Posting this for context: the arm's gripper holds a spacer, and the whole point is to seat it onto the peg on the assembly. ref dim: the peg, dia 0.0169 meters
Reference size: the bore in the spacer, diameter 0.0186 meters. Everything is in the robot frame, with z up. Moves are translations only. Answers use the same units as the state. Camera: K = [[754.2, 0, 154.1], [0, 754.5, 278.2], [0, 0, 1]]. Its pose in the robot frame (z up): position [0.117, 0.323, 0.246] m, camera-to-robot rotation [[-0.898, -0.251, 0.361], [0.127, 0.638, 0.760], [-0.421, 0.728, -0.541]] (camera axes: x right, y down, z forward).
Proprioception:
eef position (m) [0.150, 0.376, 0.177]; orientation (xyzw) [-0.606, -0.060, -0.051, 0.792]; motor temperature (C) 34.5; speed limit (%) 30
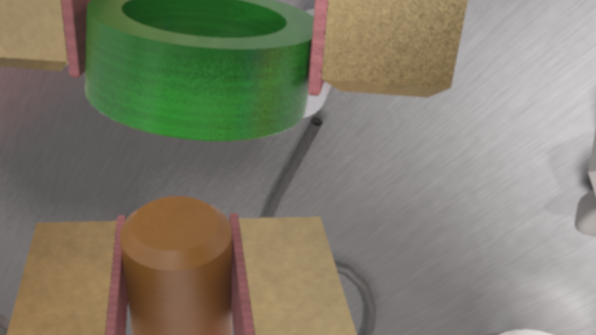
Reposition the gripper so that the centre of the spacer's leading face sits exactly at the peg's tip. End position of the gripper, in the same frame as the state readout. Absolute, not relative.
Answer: [0.156, 0.401, 0.176]
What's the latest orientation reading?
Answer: [-0.606, -0.060, -0.051, 0.792]
